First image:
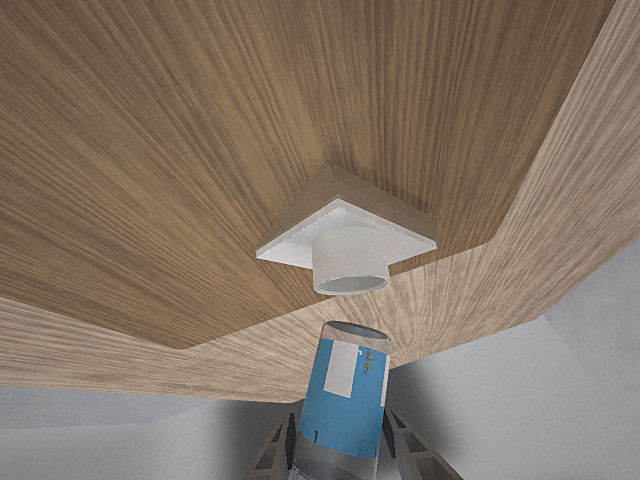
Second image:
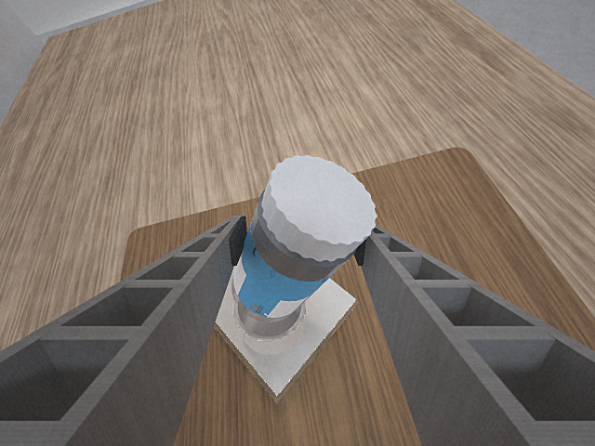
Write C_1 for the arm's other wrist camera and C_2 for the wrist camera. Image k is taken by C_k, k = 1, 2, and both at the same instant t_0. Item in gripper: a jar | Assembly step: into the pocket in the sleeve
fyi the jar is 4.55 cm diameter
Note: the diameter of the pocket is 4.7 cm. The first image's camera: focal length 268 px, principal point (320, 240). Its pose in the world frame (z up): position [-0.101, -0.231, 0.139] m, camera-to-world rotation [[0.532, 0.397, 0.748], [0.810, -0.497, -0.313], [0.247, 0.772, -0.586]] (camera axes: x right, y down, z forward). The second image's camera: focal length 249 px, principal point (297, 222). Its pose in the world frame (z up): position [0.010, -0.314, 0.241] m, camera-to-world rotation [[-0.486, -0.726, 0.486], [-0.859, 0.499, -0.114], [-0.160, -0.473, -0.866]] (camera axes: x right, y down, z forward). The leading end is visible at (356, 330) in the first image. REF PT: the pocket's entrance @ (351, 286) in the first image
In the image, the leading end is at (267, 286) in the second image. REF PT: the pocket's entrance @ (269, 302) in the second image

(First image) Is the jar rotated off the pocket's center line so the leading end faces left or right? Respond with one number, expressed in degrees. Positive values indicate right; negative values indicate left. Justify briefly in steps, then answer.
Leading end at (356, 330)
50 mm back along its center line: (341, 418)
If it were straight, that would be at (367, 420)
The difference has a component of 25.4 px left
At about 1.73 px/mm, that's 25.4 / 1.73 = 14.7 mm
Its back end leans asin(14.7 / 50) = 17° that way, so its leading end points right
=> 17
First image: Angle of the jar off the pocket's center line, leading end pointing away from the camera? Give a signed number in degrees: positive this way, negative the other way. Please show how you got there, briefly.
If it were straight, the jar would be seen about 85° from end-on
It's seen about 81° from end-on
Its back end leans 85 - 81 = 4° closer to the camera, so its leading end points farther from the camera
=> 4
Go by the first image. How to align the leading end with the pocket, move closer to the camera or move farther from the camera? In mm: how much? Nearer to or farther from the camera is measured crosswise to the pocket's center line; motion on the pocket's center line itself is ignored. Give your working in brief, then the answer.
The first image: leading end at (356, 330), pocket at (351, 286)
The second image: leading end at (267, 286), pocket at (269, 302)
Let g be the gap along the axis, d the offset away from the first image's camera, and s the offset to the right in the first image
s ≈ 0.2 mm
In the first image it looks 28.3 mm out along the axis: 0.97 g + 0.24 d = 28.3
In the second image it looks 9.8 mm out along the axis: 0.4 g + 0.91 d + 0.08 s = 9.8
Solving: g = 29.8 mm, d = -2.3 mm
=> farther, 2.3 mm
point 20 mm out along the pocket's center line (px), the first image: (354, 315)
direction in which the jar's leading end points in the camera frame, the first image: [0.24, -0.87, 0.43]
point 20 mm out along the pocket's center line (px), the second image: (268, 289)
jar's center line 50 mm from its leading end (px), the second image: (292, 246)
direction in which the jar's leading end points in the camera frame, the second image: [-0.34, 0.58, 0.75]
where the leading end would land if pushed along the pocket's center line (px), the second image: (269, 305)
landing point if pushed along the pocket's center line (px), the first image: (351, 286)
